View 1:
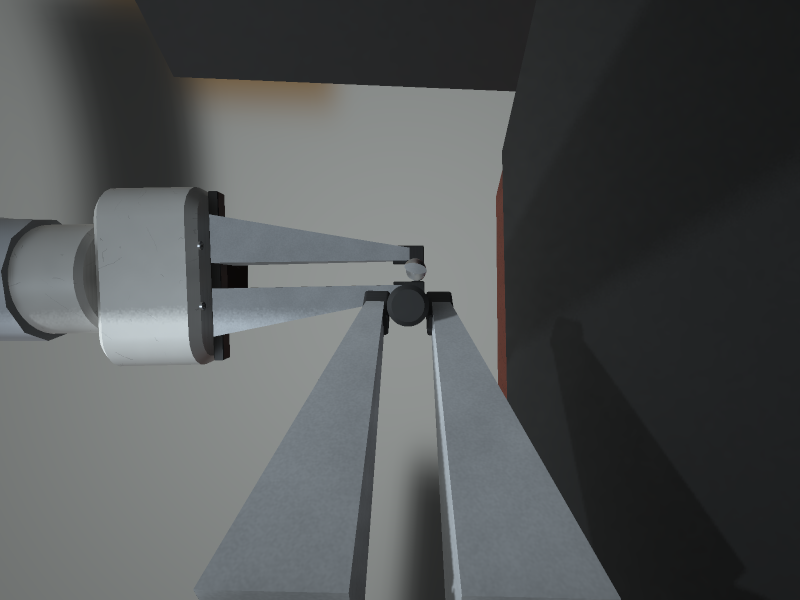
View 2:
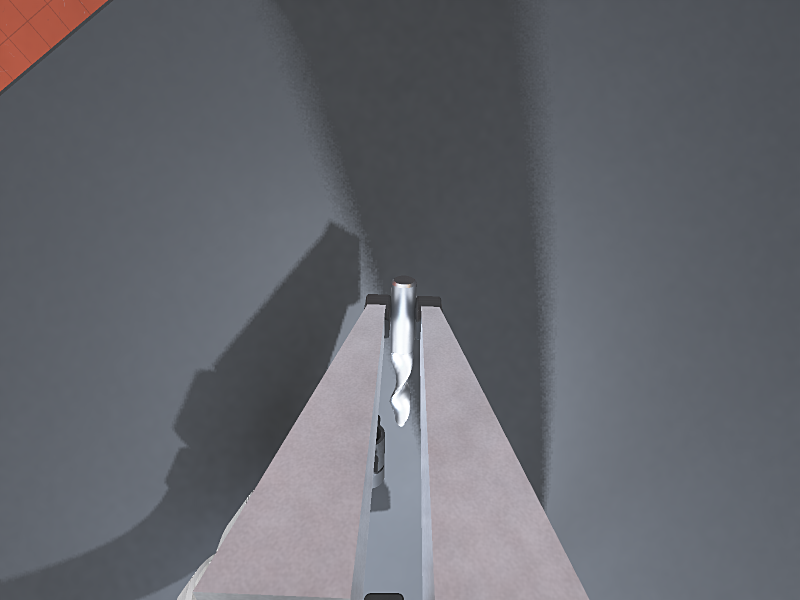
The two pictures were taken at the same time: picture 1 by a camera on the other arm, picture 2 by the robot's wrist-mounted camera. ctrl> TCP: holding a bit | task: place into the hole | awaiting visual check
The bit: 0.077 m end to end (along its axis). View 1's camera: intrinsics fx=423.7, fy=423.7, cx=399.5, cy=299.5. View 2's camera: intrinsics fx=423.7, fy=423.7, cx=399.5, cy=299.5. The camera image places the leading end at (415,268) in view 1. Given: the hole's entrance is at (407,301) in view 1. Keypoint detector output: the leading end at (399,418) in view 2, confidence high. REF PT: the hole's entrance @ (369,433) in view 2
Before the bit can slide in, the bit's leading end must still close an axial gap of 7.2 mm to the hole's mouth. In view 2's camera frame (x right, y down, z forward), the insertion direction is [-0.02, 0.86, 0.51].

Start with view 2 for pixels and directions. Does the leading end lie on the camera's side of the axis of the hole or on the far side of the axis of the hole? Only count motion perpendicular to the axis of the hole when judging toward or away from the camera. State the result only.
far side

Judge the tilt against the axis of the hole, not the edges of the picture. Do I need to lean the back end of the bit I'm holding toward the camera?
Yes.

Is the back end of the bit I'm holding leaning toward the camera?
No.
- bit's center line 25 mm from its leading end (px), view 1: (416,270)
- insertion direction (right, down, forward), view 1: [-0.02, 0.04, -1.00]
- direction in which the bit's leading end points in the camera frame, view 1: [-0.05, 0.03, -1.00]
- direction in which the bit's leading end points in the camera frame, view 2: [-0.02, 0.87, 0.49]
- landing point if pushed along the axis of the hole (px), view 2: (399,429)
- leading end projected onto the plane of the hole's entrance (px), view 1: (415,267)

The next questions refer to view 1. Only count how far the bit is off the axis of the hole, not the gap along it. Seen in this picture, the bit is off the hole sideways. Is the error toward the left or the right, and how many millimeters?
Toward the right, 3.5 mm

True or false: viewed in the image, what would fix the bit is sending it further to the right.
False
